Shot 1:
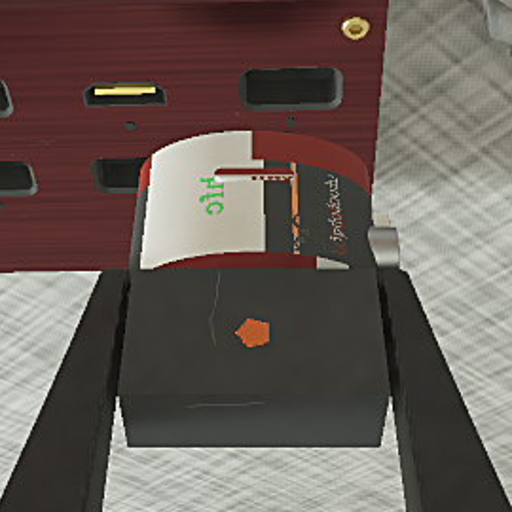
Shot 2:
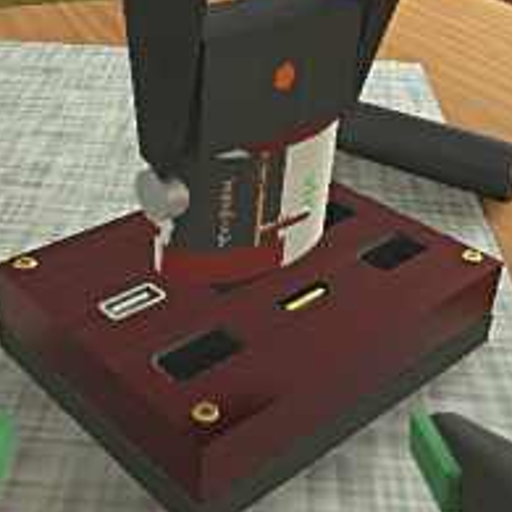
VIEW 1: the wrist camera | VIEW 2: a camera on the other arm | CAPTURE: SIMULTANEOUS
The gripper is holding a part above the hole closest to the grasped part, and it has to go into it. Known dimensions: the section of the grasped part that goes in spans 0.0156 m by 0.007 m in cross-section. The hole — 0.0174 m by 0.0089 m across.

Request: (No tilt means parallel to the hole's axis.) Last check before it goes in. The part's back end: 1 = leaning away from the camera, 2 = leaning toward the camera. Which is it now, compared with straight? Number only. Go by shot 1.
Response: 2

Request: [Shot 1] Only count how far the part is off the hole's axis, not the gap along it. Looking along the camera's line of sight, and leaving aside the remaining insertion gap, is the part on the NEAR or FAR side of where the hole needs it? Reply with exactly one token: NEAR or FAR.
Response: NEAR

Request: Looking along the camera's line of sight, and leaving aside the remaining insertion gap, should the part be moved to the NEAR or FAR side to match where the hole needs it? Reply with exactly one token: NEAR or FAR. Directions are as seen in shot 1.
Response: FAR

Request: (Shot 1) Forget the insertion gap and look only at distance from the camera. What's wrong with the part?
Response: Too close to the camera.

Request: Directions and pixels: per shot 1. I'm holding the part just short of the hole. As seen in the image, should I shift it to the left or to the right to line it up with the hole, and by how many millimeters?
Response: To the right, 6.7 mm
